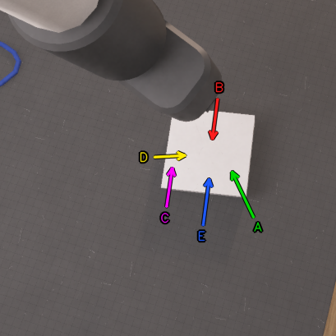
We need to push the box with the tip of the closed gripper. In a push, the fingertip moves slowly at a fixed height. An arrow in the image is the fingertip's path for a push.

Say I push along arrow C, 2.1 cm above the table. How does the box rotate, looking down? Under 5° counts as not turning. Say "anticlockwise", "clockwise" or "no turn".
clockwise
